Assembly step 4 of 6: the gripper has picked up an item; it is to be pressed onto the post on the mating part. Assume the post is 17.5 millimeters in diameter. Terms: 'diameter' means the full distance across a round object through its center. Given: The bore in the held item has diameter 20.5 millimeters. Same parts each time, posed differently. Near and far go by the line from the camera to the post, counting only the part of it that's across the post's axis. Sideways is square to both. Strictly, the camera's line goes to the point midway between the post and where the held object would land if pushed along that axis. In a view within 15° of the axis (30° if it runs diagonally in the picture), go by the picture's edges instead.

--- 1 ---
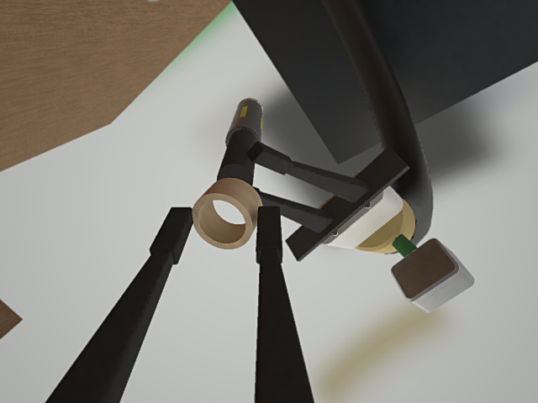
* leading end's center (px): [234, 204]
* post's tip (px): [234, 180]
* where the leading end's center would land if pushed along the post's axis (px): [236, 191]
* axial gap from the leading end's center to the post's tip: 12.8 mm

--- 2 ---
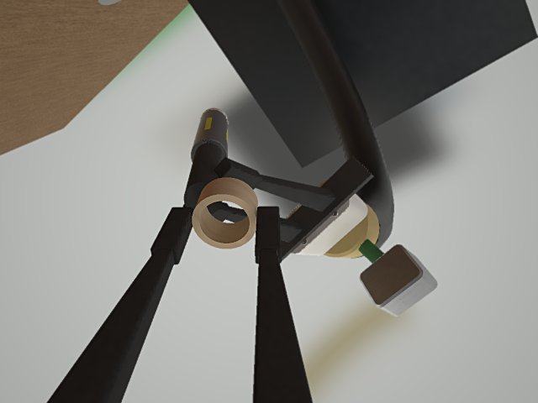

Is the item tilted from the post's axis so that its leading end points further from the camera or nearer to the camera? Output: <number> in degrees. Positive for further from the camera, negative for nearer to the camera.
-1
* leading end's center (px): [228, 203]
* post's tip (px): [203, 199]
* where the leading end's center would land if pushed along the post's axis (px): [228, 199]
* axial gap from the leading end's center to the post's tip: 4.3 mm

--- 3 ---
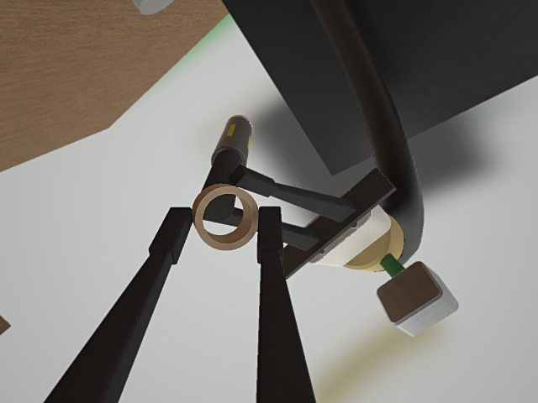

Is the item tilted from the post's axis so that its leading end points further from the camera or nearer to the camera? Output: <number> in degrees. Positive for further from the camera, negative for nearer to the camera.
25
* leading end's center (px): [221, 212]
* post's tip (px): [215, 205]
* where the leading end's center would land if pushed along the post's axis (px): [223, 205]
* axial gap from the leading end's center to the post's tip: 7.2 mm

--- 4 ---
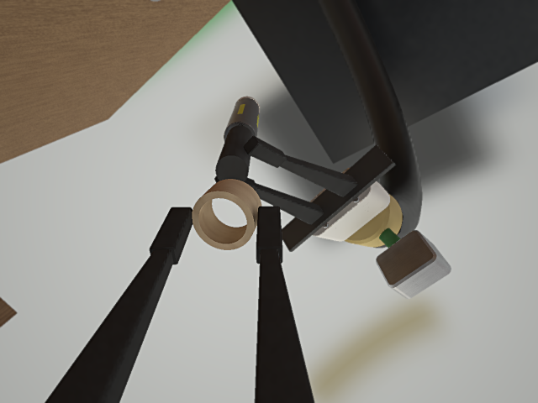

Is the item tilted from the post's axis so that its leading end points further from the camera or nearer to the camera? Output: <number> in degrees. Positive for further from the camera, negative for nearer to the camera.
4
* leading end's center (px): [233, 206]
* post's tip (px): [232, 171]
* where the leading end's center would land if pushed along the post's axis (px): [238, 179]
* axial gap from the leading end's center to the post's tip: 29.4 mm

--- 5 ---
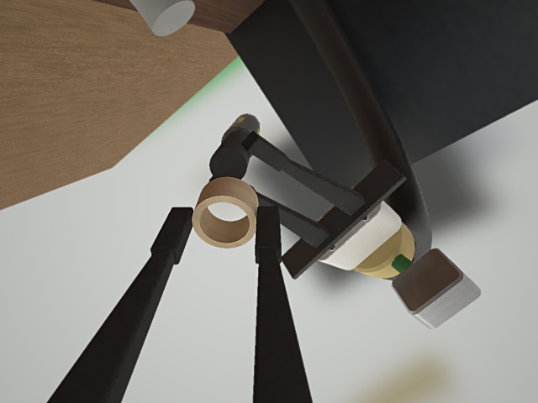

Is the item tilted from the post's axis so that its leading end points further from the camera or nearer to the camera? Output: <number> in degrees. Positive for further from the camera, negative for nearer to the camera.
-11
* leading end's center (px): [228, 202]
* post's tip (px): [228, 166]
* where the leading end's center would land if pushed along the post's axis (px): [231, 195]
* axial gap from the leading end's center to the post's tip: 9.7 mm

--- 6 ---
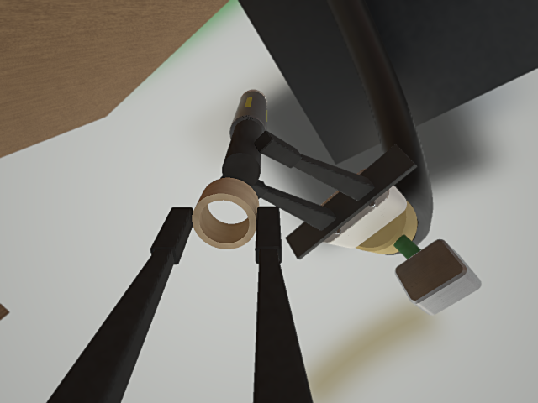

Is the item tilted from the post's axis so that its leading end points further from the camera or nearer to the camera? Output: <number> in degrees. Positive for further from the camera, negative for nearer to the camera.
1
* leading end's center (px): [229, 204]
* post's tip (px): [241, 171]
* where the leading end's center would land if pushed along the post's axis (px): [231, 197]
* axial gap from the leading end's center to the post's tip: 7.0 mm

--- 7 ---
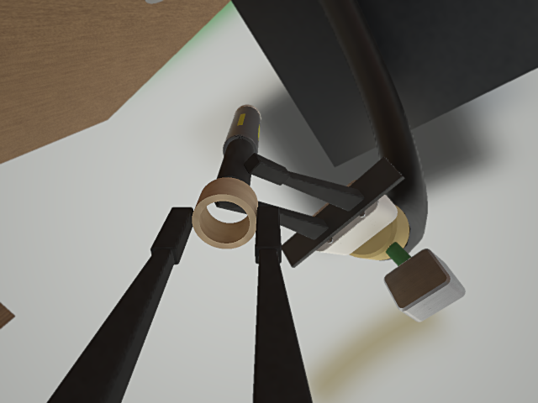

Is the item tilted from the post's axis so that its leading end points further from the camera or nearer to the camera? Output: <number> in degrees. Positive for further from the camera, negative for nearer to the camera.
0
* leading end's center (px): [228, 203]
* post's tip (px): [231, 192]
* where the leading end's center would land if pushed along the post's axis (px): [231, 192]
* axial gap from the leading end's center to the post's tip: 11.2 mm

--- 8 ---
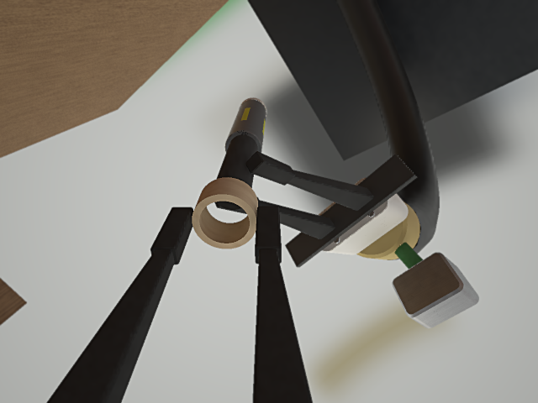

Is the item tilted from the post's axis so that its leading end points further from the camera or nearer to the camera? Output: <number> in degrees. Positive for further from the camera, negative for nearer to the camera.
2
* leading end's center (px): [228, 203]
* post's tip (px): [231, 193]
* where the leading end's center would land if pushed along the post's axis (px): [229, 200]
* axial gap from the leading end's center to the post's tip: 3.2 mm
